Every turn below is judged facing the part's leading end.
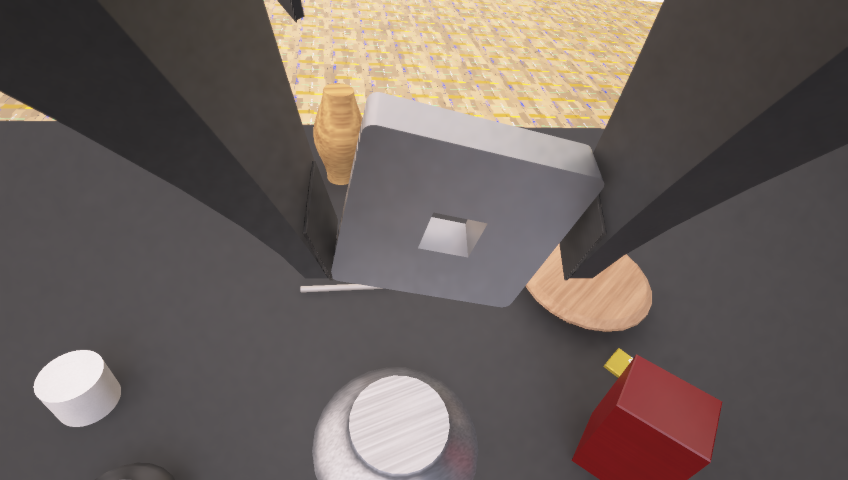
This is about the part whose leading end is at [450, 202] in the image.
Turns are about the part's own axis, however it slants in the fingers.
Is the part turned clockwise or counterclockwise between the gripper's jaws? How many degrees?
Counterclockwise, 16 deg
